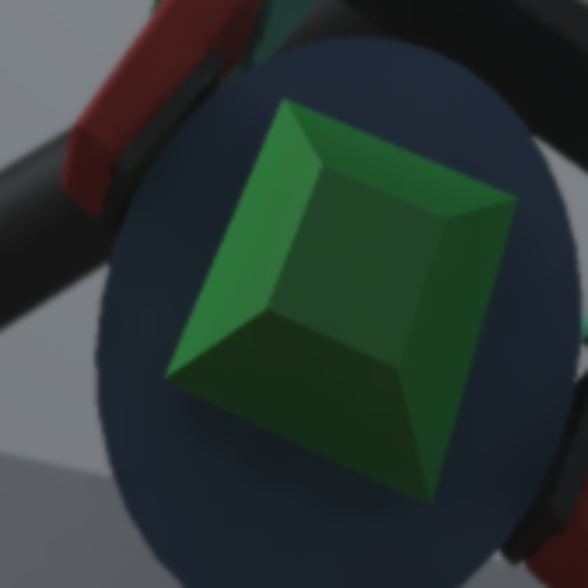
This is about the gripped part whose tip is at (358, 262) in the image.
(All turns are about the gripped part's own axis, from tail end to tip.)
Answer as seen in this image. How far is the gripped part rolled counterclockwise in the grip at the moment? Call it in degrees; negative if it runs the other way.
13

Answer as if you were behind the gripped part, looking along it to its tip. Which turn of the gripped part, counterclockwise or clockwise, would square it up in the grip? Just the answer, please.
Counterclockwise
